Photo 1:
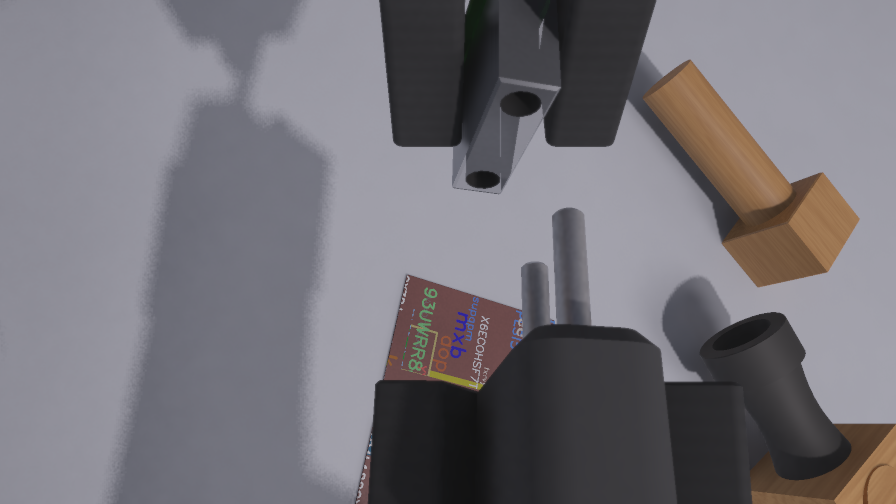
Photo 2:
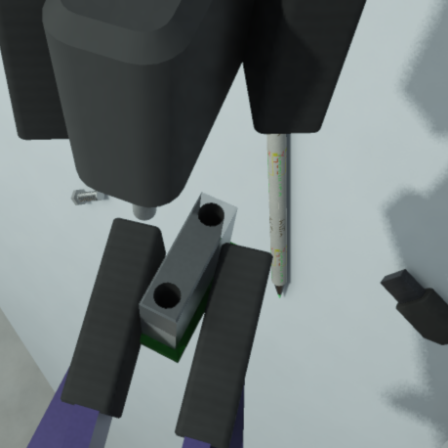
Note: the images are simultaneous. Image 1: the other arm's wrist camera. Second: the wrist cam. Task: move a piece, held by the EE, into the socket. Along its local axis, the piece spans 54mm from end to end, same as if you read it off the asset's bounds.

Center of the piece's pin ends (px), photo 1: [549, 241]
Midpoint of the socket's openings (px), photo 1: [500, 145]
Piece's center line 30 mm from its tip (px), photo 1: [558, 449]
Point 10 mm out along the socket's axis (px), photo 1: [500, 208]
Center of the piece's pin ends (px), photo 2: [164, 170]
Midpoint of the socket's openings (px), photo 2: [189, 254]
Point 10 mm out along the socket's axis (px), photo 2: [191, 232]
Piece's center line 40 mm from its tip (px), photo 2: [164, 12]
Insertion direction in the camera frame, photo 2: [0.08, 0.40, 0.91]
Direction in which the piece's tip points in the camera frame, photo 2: [0.07, 0.43, 0.90]
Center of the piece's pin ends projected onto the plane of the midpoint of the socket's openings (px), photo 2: [164, 192]
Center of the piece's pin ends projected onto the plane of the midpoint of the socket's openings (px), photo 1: [547, 189]

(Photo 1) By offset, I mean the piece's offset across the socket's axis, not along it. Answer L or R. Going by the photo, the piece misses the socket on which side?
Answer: R

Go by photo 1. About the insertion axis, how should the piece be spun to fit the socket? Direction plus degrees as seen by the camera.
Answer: CW 5°

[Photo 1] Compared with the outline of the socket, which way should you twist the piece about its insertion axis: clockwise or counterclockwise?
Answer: Twist it clockwise.

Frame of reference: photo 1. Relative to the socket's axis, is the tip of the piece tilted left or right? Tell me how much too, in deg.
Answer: 0 degrees

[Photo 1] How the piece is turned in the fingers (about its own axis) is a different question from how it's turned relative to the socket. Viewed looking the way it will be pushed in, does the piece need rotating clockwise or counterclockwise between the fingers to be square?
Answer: counterclockwise

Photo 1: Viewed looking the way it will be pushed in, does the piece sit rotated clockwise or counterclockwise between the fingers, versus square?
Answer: clockwise

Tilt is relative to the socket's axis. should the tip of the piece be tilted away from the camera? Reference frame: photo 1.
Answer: yes

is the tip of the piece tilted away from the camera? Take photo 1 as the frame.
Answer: no

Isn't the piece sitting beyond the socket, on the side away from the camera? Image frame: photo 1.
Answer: Yes

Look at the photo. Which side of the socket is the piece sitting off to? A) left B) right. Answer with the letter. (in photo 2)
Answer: A

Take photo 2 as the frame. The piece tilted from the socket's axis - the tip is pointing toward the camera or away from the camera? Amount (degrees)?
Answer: Toward, 2 degrees
